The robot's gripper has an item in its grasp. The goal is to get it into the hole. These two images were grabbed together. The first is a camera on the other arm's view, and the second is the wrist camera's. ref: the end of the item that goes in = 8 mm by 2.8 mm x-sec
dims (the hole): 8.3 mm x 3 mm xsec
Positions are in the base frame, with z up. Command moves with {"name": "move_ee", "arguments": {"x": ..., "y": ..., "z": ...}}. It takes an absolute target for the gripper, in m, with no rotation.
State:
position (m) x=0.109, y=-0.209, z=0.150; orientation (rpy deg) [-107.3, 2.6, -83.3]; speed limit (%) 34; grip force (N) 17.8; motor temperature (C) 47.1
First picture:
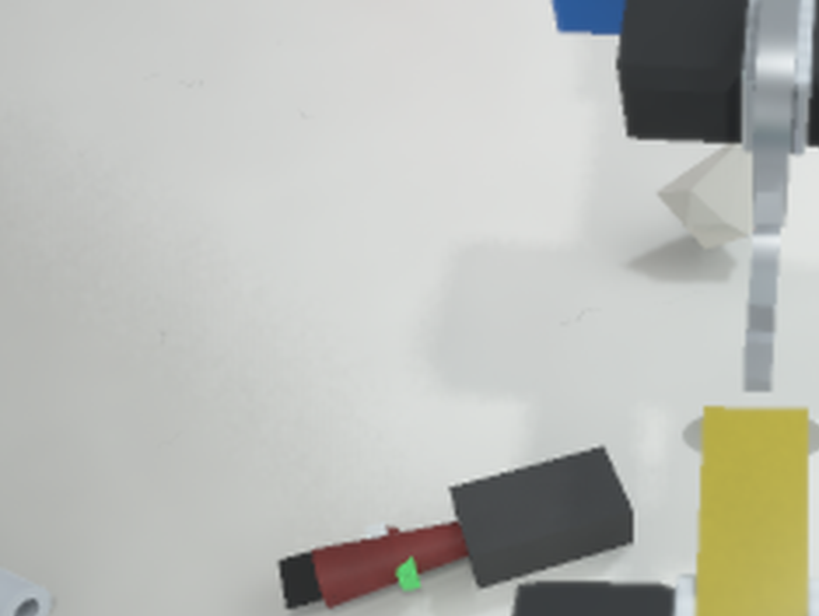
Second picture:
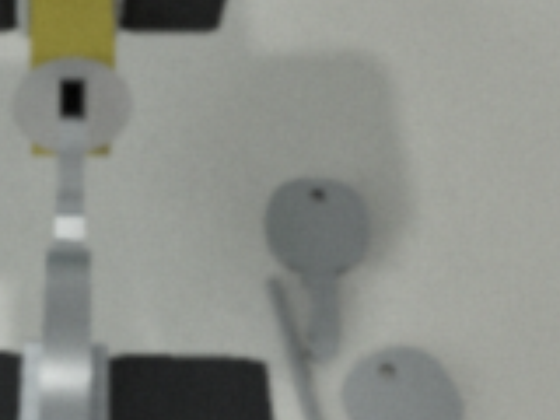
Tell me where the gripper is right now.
x=0.109, y=-0.209, z=0.150
